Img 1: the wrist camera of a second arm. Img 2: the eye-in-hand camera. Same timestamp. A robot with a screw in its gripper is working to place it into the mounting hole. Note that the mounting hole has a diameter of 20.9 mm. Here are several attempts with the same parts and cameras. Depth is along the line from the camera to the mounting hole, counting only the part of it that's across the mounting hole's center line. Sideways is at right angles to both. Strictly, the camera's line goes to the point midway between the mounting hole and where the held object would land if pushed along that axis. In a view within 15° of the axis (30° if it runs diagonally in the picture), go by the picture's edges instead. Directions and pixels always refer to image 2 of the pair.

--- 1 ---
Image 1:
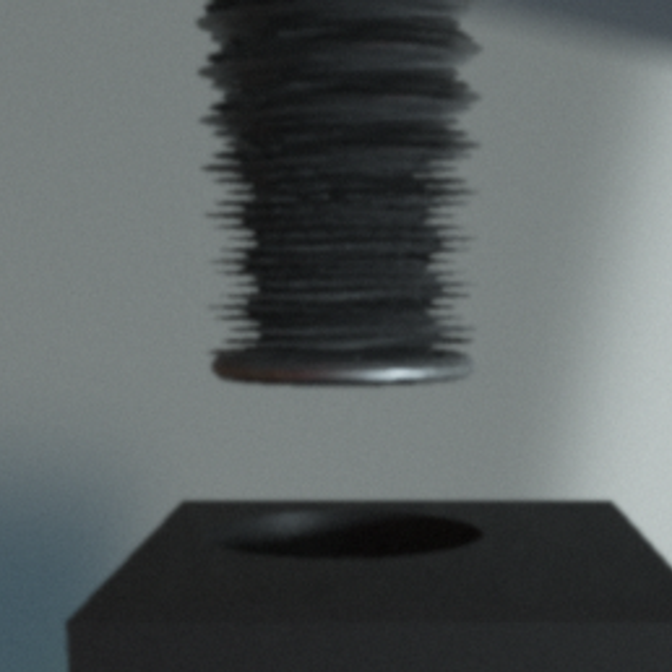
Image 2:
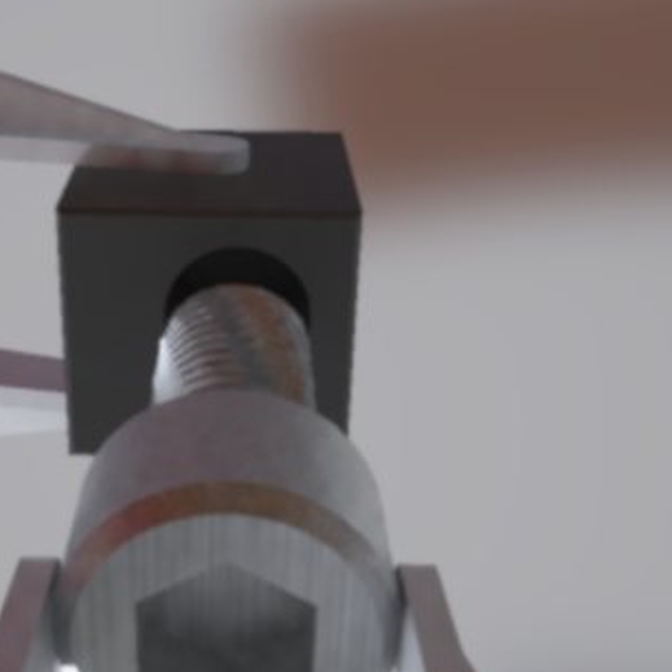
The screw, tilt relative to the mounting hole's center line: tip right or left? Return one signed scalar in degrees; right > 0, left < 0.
0.1
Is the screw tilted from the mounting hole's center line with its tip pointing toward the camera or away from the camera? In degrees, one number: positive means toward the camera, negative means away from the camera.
0.0
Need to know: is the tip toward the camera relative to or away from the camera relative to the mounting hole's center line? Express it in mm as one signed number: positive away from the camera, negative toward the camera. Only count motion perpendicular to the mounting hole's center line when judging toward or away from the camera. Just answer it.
0.1

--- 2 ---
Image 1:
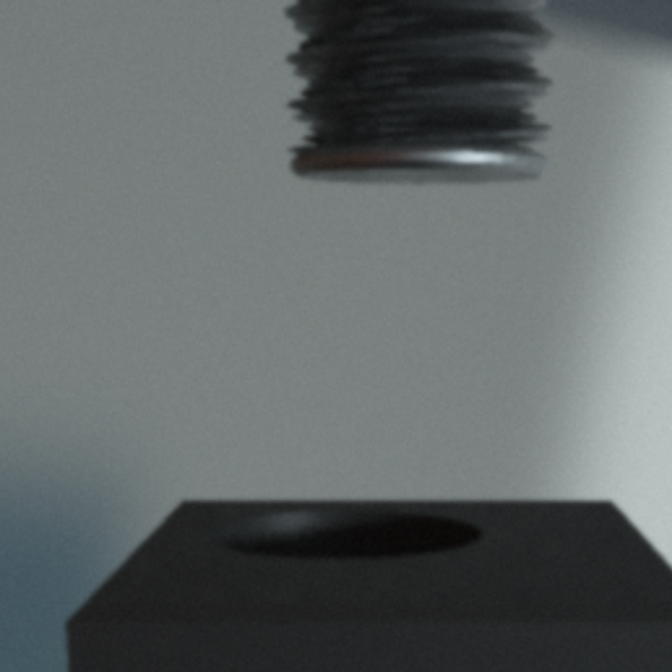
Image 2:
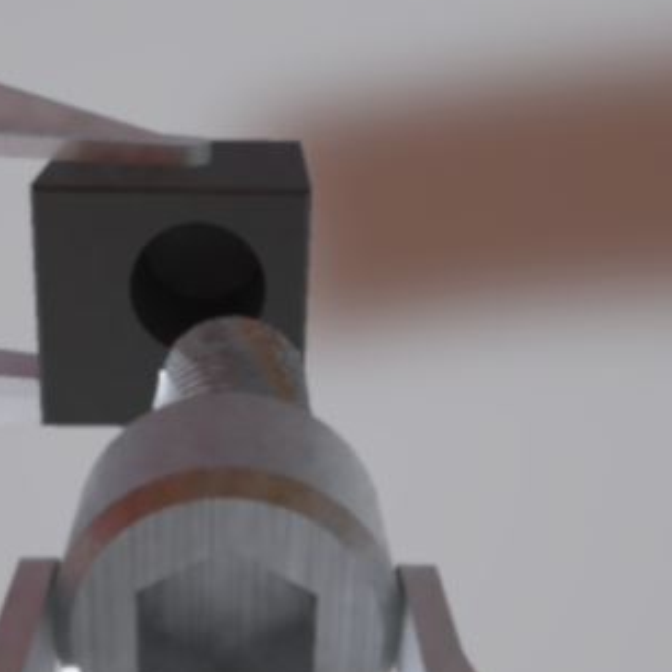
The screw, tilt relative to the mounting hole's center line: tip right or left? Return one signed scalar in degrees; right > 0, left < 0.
0.0
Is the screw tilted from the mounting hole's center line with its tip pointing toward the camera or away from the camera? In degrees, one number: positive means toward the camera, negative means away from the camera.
0.0
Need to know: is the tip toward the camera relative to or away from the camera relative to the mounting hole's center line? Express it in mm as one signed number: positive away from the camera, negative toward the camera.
5.3

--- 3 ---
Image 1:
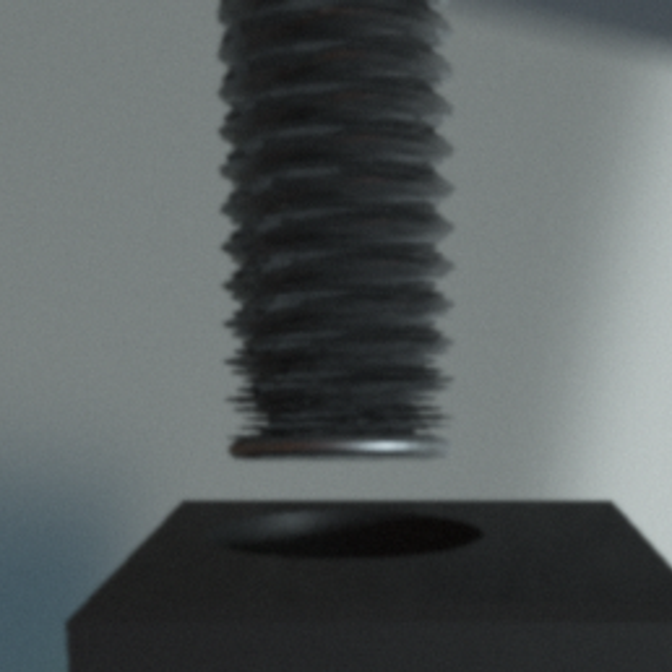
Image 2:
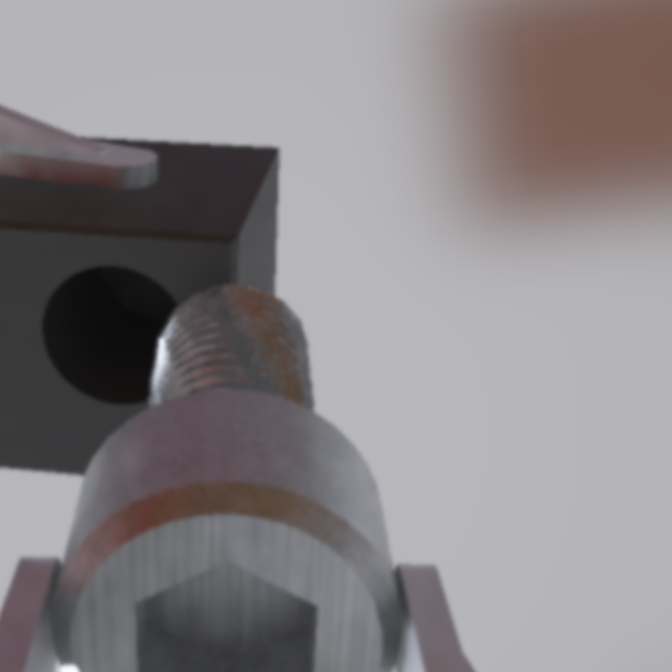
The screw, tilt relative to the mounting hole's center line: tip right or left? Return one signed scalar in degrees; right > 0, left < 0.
-7.4
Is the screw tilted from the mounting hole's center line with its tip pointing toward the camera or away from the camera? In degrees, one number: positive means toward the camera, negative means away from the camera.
-4.0
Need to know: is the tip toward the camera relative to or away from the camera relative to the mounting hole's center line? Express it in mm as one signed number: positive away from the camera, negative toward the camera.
-7.8
